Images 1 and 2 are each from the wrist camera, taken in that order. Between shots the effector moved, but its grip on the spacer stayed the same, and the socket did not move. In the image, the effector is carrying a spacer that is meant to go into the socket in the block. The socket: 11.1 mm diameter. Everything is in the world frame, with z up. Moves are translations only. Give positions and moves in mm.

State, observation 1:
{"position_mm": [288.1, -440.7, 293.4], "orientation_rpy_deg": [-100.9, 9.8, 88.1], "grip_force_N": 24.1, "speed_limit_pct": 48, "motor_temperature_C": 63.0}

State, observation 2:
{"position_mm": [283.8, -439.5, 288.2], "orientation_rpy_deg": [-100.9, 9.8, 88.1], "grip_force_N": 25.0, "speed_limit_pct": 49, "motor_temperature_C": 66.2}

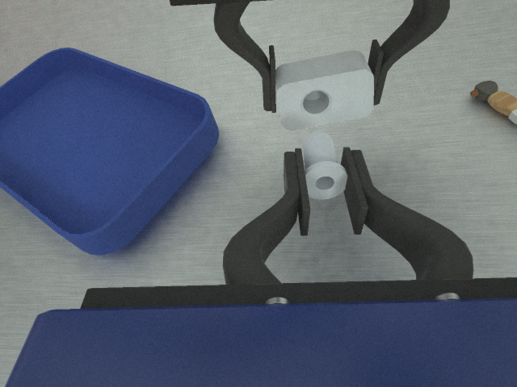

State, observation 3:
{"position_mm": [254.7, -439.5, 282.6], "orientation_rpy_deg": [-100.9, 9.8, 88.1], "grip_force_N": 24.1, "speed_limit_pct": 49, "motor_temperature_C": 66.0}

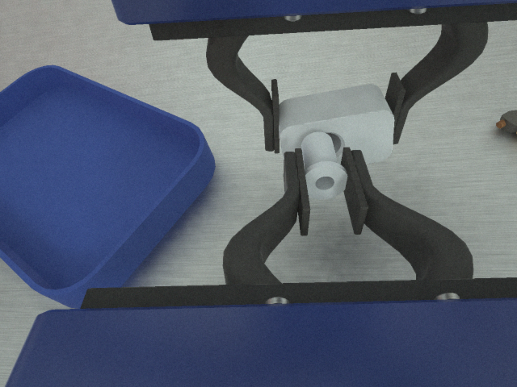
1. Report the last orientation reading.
[-100.9, 9.8, 88.1]
